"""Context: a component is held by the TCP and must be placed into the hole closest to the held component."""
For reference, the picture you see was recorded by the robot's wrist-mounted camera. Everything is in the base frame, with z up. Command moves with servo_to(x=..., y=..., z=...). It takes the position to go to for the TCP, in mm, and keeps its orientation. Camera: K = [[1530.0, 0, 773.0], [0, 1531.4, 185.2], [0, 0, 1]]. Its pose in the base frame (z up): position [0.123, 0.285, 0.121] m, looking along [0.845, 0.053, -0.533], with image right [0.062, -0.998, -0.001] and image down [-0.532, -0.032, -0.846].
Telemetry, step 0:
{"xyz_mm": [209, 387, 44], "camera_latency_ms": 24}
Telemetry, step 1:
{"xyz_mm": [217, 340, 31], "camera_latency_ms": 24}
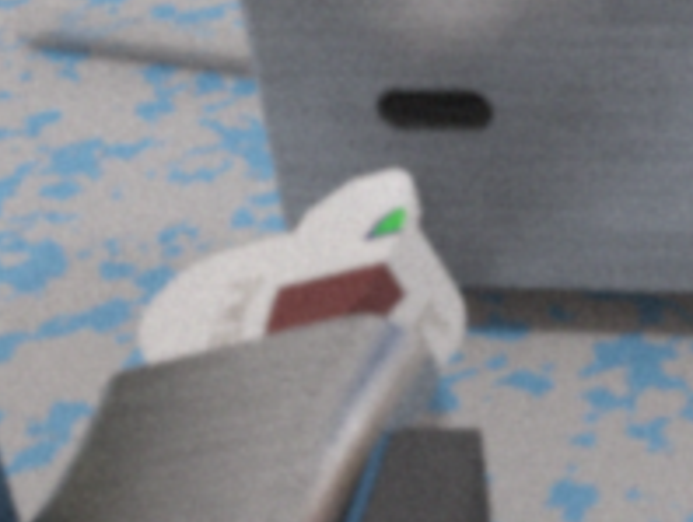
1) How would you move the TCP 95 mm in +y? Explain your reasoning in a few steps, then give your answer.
Now at [217, 340, 31]
Move by [0, 95, 0]
x: 217 + 0 = 217
y: 340 + 95 = 435
z: 31 + 0 = 31
Answer: servo_to(x=217, y=435, z=31)

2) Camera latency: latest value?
24 ms

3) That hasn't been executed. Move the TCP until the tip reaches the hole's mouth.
servo_to(x=234, y=338, z=31)
